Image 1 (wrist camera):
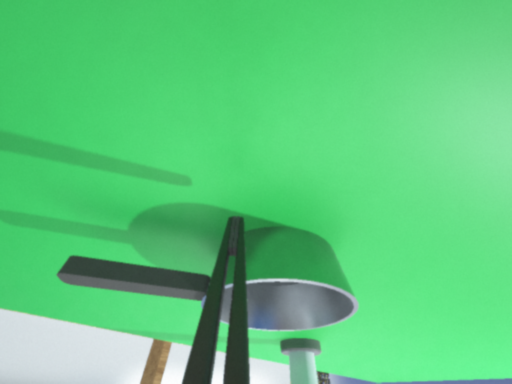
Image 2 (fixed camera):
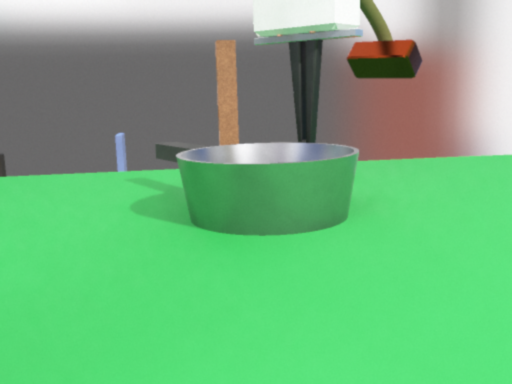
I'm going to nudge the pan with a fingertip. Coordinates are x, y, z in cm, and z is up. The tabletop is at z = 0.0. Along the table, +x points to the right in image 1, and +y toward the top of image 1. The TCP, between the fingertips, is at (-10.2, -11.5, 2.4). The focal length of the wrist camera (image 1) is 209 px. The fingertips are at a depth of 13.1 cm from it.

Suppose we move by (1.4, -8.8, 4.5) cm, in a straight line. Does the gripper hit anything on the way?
Yes.

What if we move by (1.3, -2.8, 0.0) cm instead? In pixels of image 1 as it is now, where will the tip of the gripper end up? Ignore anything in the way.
(257, 244)
